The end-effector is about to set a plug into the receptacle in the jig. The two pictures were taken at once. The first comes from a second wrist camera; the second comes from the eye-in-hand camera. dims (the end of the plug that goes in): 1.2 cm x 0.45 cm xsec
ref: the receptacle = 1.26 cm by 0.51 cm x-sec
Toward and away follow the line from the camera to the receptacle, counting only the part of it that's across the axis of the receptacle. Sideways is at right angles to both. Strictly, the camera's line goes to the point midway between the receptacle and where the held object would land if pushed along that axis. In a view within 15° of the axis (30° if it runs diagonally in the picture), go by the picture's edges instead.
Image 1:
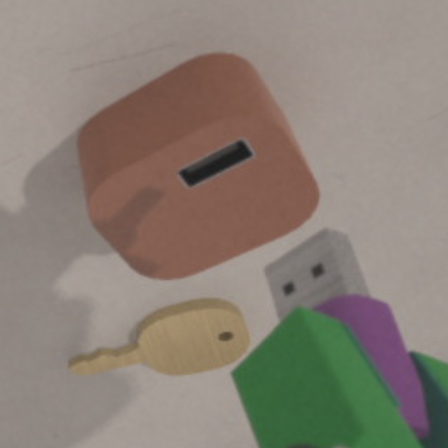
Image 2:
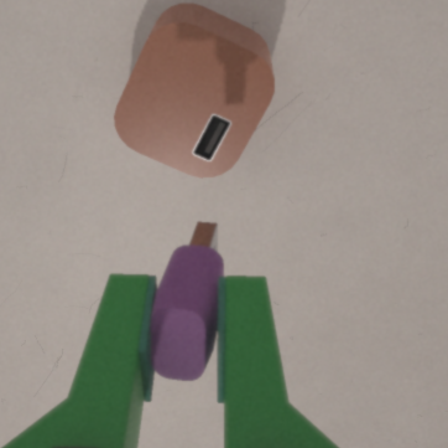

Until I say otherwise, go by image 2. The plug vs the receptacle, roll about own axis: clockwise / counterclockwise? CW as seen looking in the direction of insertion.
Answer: Counterclockwise

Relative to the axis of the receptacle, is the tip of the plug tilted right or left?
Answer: Right

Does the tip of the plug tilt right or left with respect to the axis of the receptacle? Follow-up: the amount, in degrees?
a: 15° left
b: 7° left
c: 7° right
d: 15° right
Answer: c

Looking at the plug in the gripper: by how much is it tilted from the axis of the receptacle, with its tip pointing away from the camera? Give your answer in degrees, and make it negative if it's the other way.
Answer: +7

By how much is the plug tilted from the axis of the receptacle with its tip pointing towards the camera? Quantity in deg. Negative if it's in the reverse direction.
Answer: -7

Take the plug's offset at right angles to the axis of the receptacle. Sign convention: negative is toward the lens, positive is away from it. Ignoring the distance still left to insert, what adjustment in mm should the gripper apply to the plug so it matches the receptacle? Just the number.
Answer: -9.8

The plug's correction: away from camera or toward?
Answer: Toward the camera.
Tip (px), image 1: (303,251)
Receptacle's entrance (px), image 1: (214,163)
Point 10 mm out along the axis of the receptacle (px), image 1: (227,200)
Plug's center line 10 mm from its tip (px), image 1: (323,308)
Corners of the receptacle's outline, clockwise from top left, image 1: (176,171), (242,138), (254,155), (189,188)
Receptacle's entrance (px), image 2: (211,138)
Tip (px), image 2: (207,247)
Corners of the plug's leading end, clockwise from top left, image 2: (197,220), (218,222), (217,273), (196,271)
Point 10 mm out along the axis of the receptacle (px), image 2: (209,157)
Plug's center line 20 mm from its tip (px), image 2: (189,305)
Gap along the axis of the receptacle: 31.5 mm
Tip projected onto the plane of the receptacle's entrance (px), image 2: (213,171)
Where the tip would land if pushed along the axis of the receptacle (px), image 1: (250,124)
